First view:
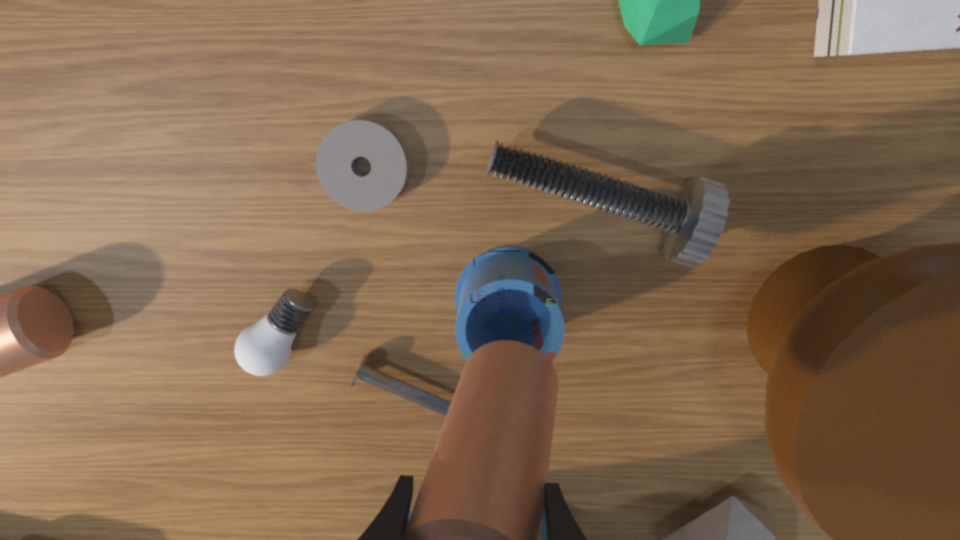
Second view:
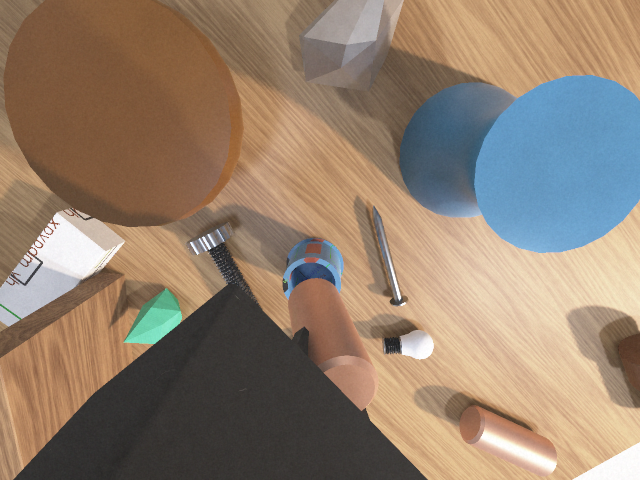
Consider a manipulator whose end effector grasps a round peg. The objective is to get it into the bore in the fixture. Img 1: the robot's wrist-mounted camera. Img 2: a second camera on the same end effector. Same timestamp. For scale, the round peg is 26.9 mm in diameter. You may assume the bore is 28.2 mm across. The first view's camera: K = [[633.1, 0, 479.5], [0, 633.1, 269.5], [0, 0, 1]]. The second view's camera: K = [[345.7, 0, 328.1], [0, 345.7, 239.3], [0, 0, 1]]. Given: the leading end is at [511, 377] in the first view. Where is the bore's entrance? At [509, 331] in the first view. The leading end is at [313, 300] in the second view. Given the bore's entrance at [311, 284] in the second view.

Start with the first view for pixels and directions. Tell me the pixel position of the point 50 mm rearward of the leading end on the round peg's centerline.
[478, 514]

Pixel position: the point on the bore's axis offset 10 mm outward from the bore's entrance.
[510, 344]

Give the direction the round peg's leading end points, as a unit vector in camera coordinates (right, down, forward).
[0.18, -0.43, 0.89]

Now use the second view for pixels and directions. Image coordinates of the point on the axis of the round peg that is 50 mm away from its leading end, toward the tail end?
[333, 362]

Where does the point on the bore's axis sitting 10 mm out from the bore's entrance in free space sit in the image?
[310, 292]

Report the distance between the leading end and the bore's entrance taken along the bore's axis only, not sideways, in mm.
24 mm

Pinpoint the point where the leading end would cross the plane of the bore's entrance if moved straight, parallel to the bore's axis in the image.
[316, 280]

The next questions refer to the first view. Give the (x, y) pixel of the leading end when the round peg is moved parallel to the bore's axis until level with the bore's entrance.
[509, 342]

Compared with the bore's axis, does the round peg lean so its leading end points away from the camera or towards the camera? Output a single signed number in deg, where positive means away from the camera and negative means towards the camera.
-8

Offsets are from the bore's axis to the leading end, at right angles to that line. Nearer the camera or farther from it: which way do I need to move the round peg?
Nearer the camera.

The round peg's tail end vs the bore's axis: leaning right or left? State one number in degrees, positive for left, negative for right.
10

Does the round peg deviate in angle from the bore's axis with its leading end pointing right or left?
Right

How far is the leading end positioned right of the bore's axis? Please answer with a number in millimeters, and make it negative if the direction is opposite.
0

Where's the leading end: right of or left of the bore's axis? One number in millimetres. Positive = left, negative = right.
0

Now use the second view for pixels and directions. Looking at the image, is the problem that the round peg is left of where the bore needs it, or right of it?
It's right of it.

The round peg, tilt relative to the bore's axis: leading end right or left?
Left

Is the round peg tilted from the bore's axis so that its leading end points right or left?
Left
